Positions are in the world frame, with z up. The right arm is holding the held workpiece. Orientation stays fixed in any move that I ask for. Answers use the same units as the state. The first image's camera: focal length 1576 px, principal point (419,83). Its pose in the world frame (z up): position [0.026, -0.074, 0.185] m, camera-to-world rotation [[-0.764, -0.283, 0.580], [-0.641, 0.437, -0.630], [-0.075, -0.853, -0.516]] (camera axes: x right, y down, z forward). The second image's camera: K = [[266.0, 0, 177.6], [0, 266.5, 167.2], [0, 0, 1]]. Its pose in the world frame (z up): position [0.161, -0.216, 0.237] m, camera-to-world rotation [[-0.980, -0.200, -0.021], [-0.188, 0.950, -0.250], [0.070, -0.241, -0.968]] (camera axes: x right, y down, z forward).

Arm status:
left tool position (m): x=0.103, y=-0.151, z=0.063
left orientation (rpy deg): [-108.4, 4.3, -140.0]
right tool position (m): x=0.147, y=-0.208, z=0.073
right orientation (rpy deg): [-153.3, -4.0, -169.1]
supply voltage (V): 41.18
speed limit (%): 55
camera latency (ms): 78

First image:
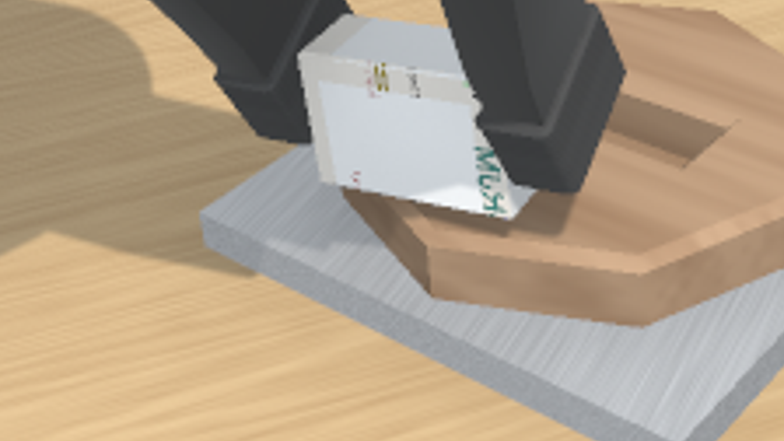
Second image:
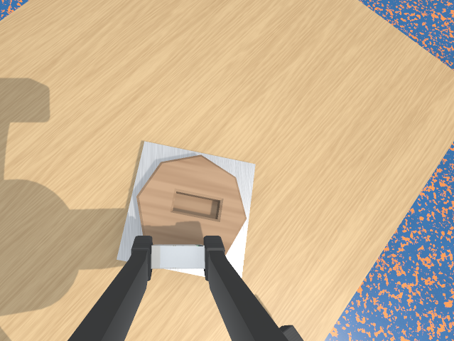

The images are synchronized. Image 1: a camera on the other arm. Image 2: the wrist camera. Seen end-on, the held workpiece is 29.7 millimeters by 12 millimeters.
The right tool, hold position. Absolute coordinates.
x=0.147, y=-0.208, z=0.073
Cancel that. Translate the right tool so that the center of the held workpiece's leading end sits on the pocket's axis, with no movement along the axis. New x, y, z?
x=0.140, y=-0.241, z=0.073
